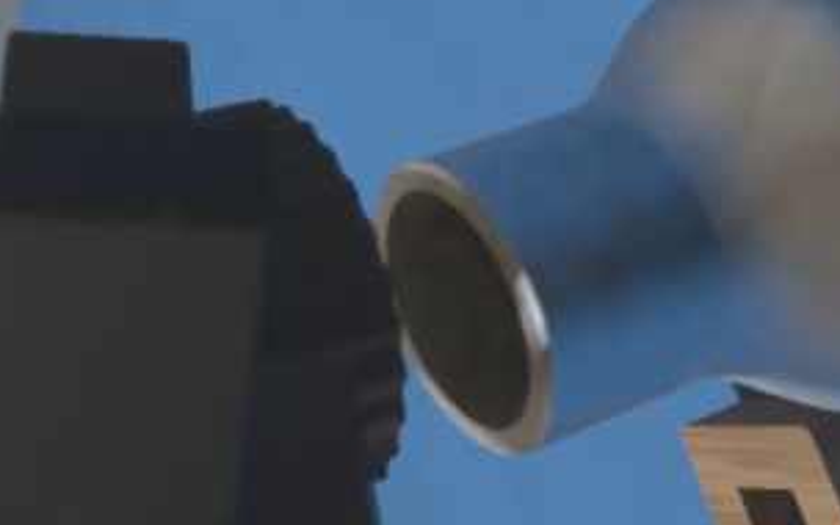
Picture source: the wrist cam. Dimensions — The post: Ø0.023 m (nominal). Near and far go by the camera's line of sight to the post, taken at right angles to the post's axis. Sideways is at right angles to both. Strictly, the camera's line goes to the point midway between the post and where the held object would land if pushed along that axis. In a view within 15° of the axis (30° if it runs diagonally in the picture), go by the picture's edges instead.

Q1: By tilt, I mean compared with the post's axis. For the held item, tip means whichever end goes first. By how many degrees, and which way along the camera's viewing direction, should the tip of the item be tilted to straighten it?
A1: 3° toward the camera
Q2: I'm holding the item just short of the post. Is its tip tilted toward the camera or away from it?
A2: Away from the camera.
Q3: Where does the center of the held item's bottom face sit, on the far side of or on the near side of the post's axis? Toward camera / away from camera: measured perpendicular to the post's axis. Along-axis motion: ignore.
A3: Far side
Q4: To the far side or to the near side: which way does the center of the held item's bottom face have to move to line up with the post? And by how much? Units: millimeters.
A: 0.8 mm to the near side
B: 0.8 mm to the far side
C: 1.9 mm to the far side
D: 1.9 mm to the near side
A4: D
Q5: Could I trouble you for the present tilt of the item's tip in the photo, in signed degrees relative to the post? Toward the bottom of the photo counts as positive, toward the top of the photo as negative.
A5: +4°
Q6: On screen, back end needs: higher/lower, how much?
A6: Lower, 4°
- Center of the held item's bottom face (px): (296, 291)
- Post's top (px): (453, 307)
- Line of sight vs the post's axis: 62°
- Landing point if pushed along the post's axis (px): (417, 248)
